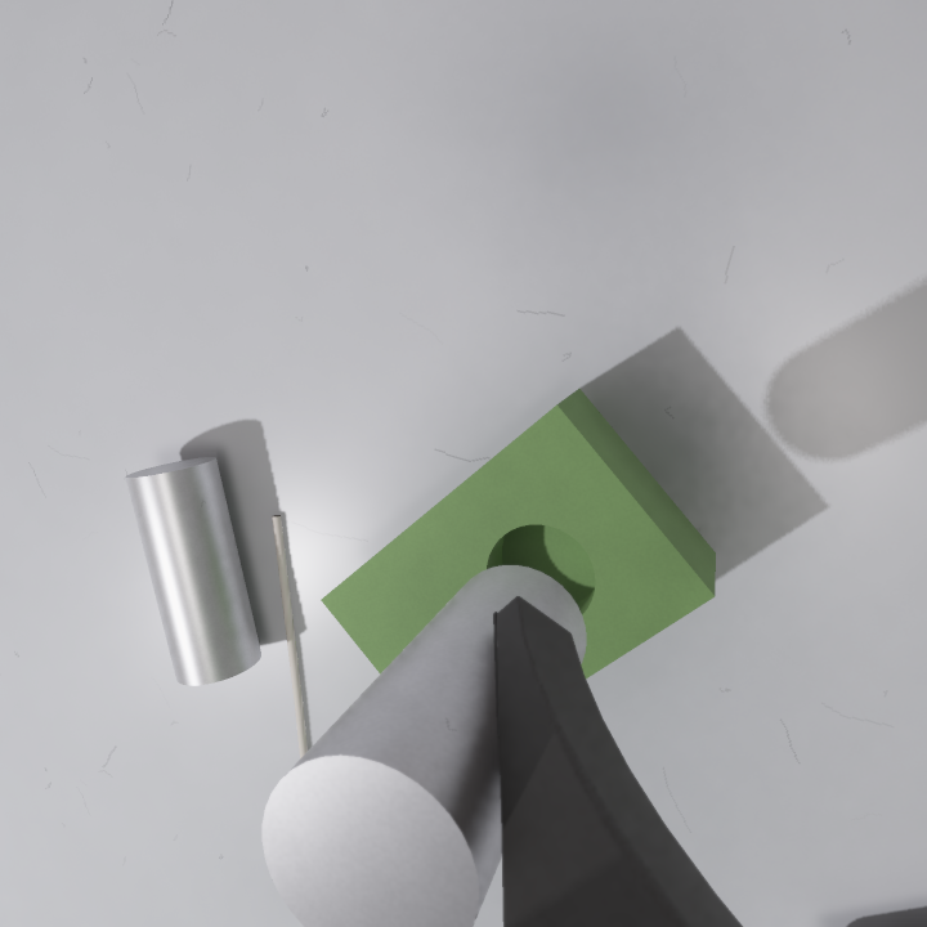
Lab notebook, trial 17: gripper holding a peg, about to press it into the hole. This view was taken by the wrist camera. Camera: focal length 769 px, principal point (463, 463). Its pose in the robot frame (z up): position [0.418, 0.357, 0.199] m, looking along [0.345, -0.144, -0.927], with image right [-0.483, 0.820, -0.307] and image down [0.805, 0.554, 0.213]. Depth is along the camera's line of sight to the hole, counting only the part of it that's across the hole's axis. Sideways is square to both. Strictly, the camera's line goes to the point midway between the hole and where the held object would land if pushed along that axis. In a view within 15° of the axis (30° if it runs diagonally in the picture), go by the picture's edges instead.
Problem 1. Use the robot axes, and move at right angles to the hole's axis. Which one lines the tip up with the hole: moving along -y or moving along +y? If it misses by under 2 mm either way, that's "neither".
neither
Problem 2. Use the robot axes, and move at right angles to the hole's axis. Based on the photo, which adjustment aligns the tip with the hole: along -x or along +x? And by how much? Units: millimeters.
6.9 mm +x
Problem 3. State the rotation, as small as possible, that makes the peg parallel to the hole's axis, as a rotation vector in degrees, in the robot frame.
[-1, 0, 0]
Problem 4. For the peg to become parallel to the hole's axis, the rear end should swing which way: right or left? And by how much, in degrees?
1.3° right
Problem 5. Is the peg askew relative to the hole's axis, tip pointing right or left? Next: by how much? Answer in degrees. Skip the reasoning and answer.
1.3° right
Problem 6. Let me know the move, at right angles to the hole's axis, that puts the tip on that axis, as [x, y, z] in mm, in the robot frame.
[6.9, -1.5, 0.0]
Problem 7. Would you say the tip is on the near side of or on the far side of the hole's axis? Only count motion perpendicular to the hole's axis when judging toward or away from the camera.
Near side
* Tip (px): (516, 631)
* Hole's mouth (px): (539, 577)
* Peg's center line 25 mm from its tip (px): (481, 686)
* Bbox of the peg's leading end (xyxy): [451, 565, 586, 696]
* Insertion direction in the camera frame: [0.31, -0.21, 0.93]
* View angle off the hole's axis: 24.3°
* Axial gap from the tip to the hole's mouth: 44.9 mm
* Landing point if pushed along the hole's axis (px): (558, 561)
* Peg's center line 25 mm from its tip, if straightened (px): (483, 689)
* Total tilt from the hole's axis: 1.4°
